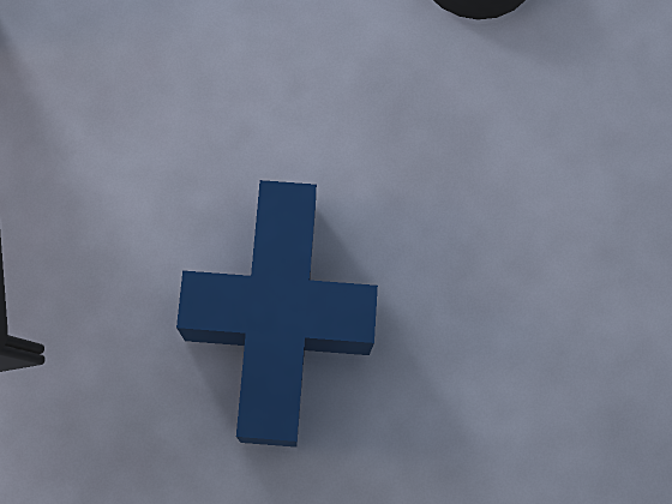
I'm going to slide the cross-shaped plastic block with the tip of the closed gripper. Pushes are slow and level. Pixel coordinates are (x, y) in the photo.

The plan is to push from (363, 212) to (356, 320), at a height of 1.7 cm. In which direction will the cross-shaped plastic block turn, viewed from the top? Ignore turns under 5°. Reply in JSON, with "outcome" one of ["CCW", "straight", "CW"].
{"outcome": "CW"}
